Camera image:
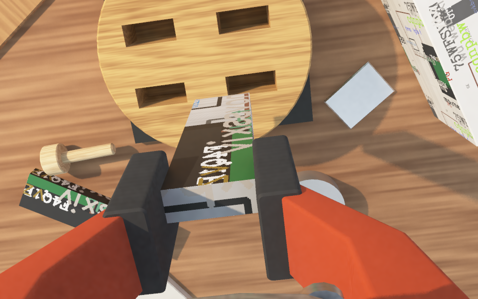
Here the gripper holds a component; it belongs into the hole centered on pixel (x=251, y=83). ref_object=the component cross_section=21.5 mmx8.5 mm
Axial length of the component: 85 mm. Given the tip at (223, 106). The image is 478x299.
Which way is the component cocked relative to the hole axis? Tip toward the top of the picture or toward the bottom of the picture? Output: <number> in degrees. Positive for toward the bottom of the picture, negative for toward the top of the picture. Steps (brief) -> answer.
Tip at (223, 106)
50 mm back along its center line: (217, 149)
If it were straight, that would be at (217, 149)
The difference has a component of 0.4 px toward the top of the picture
At about 3.17 px/mm, that's 0.4 / 3.17 = 0.1 mm
Its tail end leans asin(0.1 / 50) = 0° that way
Answer: 0

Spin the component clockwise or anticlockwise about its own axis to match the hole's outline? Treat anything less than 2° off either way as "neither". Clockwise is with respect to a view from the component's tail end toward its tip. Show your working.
Across its tip, its midline runs from (196, 110) to (250, 103)
Matched to the hole, that would run from (196, 110) to (250, 103)
So it's rolled about 0°
Answer: neither

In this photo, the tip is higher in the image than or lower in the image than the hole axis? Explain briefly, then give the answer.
Tip at (223, 106), hole at (251, 83)
Gap along the axis ≈ 25.6 mm
Pushed straight in, it lands at (225, 91)
Its miss has a component of 8.0 px toward the bottom of the picture
Scale that way ≈ 2.21 px/mm
Offset = 8.0 / 2.21 = 3.6 mm
Answer: Lower

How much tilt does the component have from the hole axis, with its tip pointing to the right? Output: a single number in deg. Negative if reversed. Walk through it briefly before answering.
Tip at (223, 106)
50 mm back along its center line: (217, 149)
If it were straight, that would be at (217, 149)
The difference has a component of 0.1 px to the left
At about 3.38 px/mm, that's 0.1 / 3.38 = 0.0 mm
Its tail end leans asin(0.0 / 50) = 0° that way
Answer: 0

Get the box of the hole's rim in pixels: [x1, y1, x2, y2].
[225, 70, 277, 97]

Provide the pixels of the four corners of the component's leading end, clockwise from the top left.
(195, 99), (249, 92), (251, 113), (198, 120)

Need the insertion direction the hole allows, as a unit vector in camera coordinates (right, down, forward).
[0.00, -0.34, 0.94]

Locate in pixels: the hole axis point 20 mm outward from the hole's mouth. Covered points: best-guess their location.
(252, 94)

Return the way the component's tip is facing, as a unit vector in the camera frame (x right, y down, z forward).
[0.00, -0.34, 0.94]
